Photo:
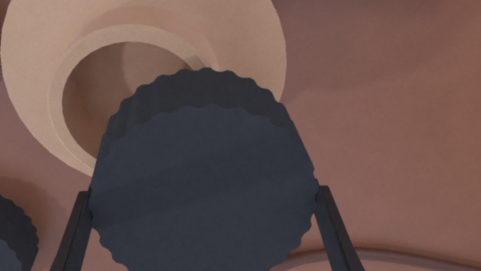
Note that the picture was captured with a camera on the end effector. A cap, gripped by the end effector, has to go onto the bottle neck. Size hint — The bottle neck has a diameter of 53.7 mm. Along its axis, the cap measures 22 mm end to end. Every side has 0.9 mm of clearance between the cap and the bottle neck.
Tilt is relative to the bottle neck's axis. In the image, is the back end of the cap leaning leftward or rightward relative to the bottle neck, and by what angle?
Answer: Rightward, 3°
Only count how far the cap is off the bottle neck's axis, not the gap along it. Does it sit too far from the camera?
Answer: Yes.
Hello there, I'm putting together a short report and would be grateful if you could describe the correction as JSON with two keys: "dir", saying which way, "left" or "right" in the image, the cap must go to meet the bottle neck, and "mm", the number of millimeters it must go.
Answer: {"dir": "left", "mm": 21.3}
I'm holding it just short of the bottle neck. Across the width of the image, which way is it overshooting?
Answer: To the right.
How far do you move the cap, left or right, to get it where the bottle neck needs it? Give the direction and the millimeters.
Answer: 21.3 mm left
